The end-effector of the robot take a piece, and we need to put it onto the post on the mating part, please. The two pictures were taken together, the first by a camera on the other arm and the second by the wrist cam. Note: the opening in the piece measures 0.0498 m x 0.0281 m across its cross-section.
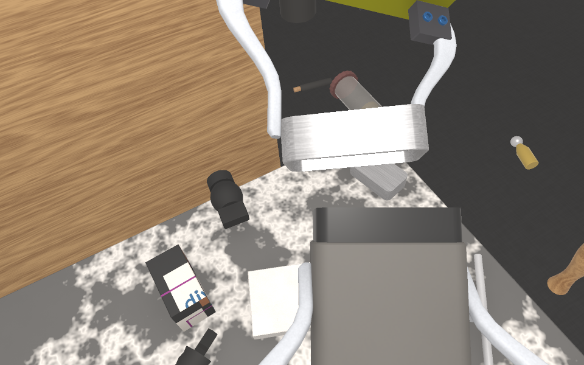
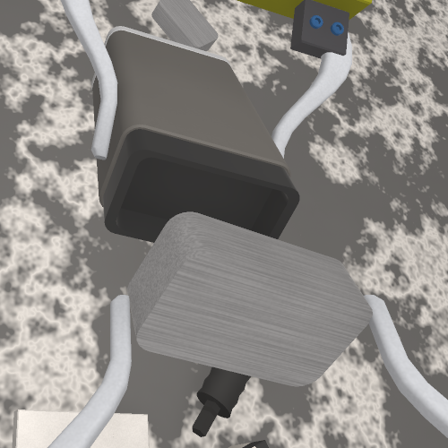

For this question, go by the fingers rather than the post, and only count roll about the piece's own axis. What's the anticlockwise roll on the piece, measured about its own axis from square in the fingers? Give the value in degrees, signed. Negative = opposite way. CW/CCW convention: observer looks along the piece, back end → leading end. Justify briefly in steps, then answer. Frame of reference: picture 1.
Across its leading end, its midline runs from (286, 167) to (423, 155)
Square in the fingers, that would run from (289, 162) to (412, 160)
So it's rolled about 26° clockwise
Answer: -26
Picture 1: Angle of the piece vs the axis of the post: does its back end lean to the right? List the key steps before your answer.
Leading end at (353, 161)
10 mm back along its center line: (351, 136)
If it were straight, that would be at (353, 136)
The difference has a component of 1.8 px to the left
At about 2.62 px/mm, that's 1.8 / 2.62 = 0.7 mm
Its back end leans asin(0.7 / 10) = 4° that way, so its leading end points to the right
Answer: no
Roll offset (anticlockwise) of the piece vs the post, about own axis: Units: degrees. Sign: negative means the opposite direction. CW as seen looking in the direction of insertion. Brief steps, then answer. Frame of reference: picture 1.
Across its leading end, its midline runs from (286, 167) to (423, 155)
Matched to the post, that would run from (285, 166) to (421, 156)
So it's rolled about 7° clockwise
Answer: -7
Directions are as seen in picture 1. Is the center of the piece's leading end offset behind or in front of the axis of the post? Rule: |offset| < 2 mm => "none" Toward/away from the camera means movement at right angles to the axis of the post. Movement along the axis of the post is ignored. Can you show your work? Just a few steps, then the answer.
Picture 1: leading end at (353, 161), post at (381, 209)
Picture 2: leading end at (237, 280), post at (201, 211)
Let g be the gap along the axis, d the offset away from picture 1's camera, and s the offset to the right in picture 1
s ≈ -9.9 mm
In picture 1 it looks 18.3 mm out along the axis: 1.0 g - 0.04 d = 18.3
In picture 2 it looks 3.4 mm across the axis (right is positive): -0.72 d - 0.69 s = 3.4
Solving: g = 18.5 mm, d = 4.8 mm
Answer: behind
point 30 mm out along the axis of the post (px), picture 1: (380, 128)
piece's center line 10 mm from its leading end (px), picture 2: (248, 308)
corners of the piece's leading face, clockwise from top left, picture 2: (176, 205), (352, 263), (286, 342), (119, 297)
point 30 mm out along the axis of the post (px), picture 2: (224, 284)
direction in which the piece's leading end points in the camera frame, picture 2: [-0.11, -0.54, 0.83]
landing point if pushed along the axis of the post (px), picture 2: (222, 236)
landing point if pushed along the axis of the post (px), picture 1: (354, 210)
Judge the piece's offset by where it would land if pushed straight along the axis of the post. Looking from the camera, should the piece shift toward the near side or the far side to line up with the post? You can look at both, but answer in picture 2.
Near side
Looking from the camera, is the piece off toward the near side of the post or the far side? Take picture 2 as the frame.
Far side
